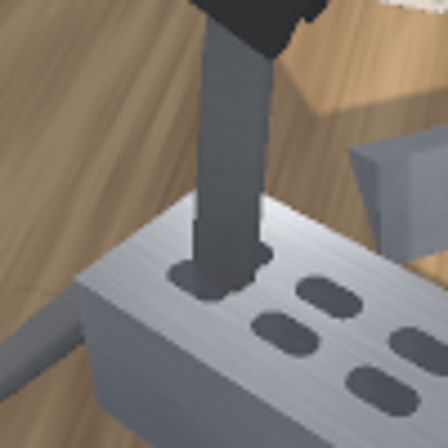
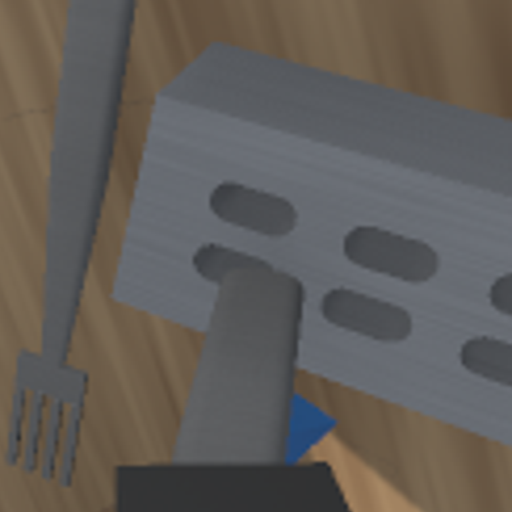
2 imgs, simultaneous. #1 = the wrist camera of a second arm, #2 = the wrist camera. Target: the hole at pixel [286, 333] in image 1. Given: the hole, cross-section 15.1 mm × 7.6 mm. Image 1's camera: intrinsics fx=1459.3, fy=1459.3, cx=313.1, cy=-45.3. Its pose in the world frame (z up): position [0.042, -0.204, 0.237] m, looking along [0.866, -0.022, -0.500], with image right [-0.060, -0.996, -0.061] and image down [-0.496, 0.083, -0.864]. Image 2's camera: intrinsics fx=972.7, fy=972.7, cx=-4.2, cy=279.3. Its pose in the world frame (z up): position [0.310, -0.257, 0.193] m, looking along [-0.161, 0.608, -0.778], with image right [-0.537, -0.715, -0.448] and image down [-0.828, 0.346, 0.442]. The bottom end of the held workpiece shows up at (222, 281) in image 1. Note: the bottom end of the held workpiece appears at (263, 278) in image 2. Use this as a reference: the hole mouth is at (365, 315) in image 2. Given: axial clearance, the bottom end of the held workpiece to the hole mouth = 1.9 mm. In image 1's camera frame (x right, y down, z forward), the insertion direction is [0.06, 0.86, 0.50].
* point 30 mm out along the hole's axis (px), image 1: (274, 209)
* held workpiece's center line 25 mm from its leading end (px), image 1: (229, 184)
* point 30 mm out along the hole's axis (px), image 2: (334, 411)
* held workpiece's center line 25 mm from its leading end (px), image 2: (250, 348)
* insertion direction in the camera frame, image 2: [0.45, -0.44, 0.78]
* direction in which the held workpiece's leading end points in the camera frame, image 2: [0.32, -0.43, 0.85]
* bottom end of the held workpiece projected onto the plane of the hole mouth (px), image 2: (266, 273)
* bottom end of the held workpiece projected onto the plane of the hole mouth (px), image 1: (223, 289)
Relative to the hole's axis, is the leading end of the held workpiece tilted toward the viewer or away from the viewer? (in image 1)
away
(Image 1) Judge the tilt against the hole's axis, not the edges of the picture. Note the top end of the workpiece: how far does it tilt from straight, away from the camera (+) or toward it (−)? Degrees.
-3°
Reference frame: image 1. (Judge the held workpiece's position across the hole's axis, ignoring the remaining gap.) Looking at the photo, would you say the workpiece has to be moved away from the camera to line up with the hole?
No
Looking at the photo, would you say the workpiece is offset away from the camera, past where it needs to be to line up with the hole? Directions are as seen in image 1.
Yes
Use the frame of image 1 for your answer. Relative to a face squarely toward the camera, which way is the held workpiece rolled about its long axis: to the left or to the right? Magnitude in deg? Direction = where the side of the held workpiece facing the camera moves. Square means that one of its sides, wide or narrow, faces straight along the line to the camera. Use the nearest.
32 degrees left
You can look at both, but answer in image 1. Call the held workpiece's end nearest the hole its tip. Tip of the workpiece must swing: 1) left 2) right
2
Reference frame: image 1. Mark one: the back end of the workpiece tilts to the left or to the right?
right
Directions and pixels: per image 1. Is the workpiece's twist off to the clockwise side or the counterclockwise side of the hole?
counterclockwise
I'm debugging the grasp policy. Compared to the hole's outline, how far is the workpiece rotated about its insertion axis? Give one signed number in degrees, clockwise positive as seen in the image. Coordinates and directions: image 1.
-9°
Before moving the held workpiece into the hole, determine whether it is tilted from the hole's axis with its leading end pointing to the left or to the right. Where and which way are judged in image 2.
left
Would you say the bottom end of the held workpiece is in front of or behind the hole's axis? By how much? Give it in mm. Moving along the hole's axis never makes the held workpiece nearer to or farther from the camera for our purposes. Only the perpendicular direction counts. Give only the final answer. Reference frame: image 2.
0.6 mm in front
